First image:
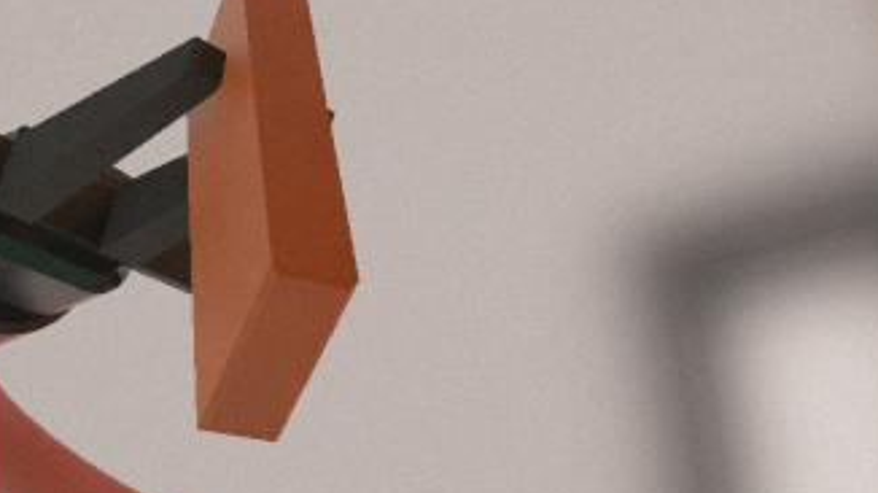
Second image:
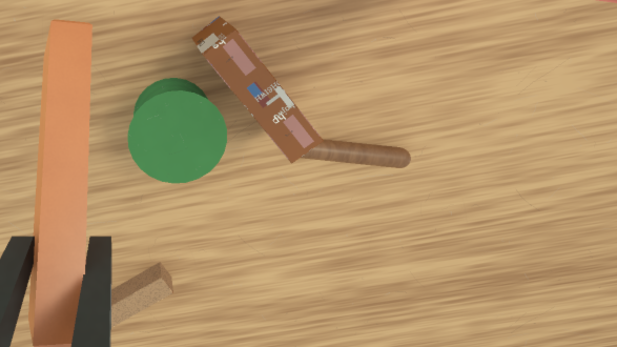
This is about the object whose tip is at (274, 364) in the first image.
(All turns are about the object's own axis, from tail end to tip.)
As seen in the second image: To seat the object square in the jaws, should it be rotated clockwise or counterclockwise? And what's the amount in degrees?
Counterclockwise, 14°
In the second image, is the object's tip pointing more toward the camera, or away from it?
Away
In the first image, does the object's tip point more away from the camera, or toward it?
Toward
